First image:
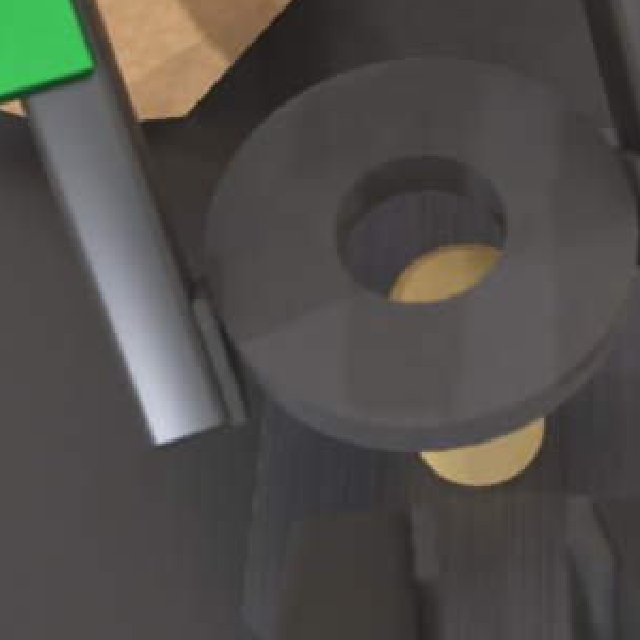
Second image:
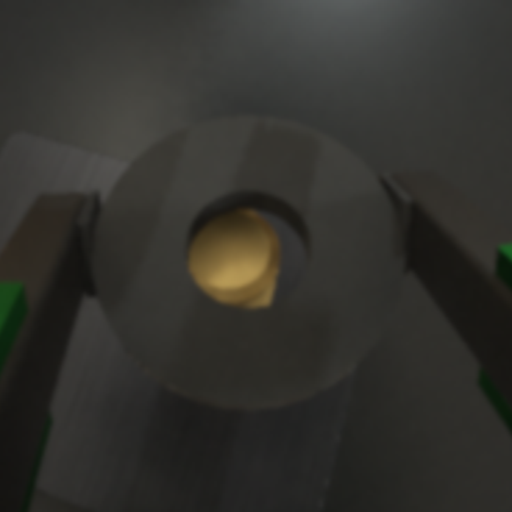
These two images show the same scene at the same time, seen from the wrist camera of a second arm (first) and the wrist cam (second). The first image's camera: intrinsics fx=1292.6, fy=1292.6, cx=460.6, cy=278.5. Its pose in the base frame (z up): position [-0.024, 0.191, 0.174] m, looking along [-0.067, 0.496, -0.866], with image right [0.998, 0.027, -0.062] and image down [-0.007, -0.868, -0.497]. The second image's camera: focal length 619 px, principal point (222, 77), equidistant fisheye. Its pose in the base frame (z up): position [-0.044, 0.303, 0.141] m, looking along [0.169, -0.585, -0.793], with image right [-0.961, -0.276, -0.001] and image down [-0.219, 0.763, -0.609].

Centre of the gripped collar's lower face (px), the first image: (424, 259)
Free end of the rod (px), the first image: (463, 302)
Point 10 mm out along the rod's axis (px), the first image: (458, 259)
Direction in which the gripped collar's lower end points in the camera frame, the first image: [0.05, 0.50, 0.86]
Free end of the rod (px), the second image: (227, 248)
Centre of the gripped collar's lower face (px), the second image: (247, 263)
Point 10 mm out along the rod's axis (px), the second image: (228, 225)
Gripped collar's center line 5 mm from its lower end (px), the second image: (248, 252)
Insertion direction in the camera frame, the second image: [0.00, 0.61, 0.79]
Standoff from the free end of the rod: 4 mm
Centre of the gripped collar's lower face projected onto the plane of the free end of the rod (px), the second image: (247, 272)
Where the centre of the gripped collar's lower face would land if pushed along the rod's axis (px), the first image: (428, 278)
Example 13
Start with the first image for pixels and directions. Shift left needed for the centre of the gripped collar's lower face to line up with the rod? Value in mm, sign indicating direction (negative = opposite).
-4
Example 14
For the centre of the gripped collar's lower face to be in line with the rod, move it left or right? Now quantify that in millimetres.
Right, 4 mm
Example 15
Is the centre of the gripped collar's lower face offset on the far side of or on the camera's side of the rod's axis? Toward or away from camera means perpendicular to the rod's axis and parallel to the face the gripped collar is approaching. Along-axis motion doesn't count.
Far side
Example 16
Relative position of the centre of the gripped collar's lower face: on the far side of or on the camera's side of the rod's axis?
Far side
